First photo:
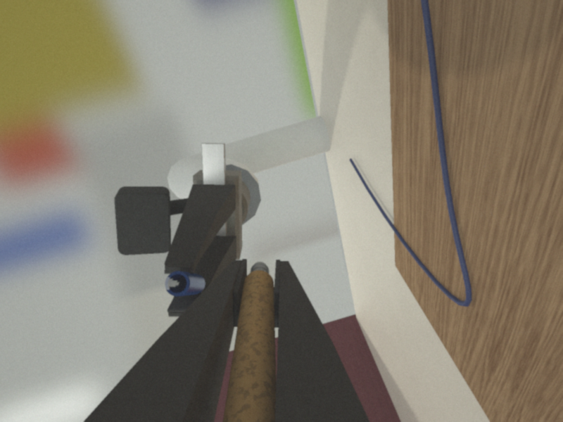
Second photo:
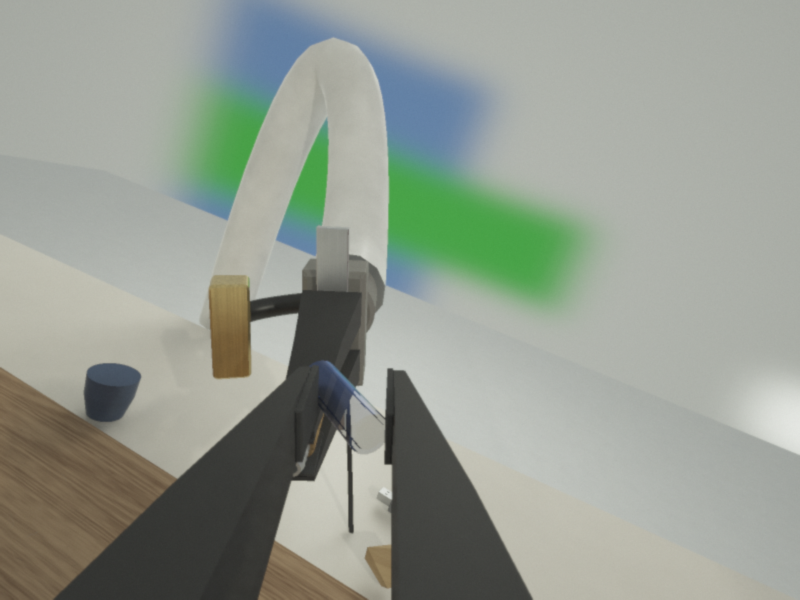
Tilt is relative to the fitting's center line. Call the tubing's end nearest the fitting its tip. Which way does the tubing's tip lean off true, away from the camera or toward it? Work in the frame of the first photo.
Toward
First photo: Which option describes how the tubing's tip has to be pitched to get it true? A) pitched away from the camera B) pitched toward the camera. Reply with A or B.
A
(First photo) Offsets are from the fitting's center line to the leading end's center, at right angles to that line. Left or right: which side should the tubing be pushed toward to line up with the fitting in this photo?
right
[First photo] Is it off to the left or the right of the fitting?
left
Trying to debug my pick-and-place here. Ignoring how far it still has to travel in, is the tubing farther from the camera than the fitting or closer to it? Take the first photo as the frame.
Farther
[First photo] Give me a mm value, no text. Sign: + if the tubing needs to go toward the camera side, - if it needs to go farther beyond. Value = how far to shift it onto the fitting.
19.8
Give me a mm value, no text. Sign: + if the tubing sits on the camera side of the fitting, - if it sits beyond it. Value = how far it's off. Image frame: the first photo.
-19.8
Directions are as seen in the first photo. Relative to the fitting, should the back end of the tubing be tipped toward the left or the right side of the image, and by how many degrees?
Toward the left side, 8.6 degrees
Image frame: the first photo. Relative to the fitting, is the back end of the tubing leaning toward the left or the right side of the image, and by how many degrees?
Toward the right side, 8.6 degrees
